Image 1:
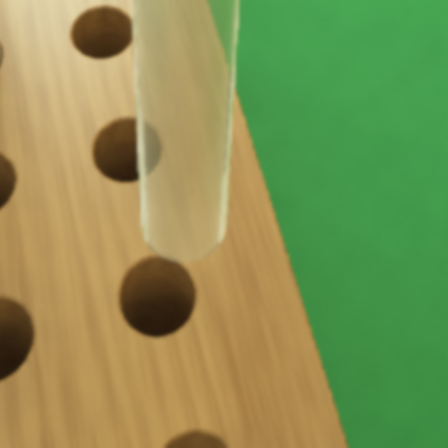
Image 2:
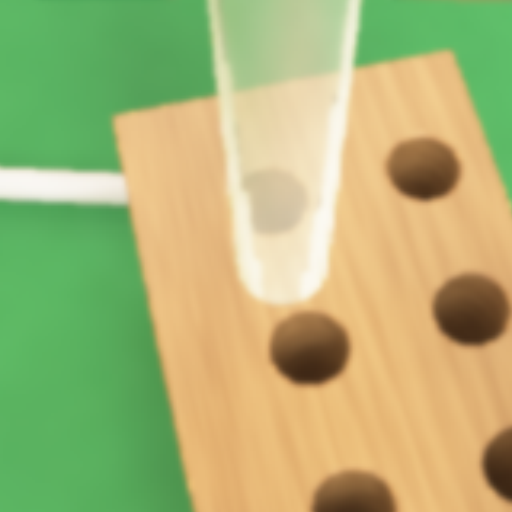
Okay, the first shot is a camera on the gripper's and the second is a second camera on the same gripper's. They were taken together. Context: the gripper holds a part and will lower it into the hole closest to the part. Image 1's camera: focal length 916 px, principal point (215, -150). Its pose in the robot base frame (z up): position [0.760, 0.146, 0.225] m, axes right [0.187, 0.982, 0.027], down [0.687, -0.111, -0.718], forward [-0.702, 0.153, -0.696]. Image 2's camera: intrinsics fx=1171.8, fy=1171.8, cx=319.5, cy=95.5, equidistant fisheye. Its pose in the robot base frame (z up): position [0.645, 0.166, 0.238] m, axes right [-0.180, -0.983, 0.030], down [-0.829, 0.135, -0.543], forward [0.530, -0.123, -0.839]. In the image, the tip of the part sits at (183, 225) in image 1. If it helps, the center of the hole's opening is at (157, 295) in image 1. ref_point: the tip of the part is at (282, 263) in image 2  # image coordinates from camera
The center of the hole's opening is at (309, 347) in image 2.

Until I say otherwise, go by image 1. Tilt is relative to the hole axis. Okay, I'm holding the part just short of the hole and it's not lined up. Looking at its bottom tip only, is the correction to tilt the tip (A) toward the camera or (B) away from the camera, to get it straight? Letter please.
B
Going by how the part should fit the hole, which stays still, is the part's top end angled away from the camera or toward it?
The top end is angled 7.0 degrees away from the camera.
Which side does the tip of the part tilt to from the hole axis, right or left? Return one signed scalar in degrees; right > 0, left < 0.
-0.3
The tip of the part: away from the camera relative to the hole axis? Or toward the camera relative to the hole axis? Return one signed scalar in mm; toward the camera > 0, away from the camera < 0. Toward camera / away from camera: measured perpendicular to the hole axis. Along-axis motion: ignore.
1
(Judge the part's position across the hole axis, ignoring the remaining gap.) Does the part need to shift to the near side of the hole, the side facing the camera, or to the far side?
far
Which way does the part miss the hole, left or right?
right
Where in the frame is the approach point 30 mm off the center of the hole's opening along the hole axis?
(154, 209)
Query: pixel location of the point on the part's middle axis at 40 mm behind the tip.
(185, 22)
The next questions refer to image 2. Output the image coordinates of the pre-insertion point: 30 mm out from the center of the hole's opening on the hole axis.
(314, 262)
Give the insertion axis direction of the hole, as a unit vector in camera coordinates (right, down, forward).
[-0.03, 0.54, 0.84]
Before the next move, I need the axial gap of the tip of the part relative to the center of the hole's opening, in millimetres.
27 mm
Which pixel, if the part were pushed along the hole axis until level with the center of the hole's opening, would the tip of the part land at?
(282, 340)
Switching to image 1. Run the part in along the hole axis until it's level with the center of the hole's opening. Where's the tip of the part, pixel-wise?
(183, 302)
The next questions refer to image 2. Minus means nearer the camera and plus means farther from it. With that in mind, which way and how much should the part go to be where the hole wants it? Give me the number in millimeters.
-1 mm
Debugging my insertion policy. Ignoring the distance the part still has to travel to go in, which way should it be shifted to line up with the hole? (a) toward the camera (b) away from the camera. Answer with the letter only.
a
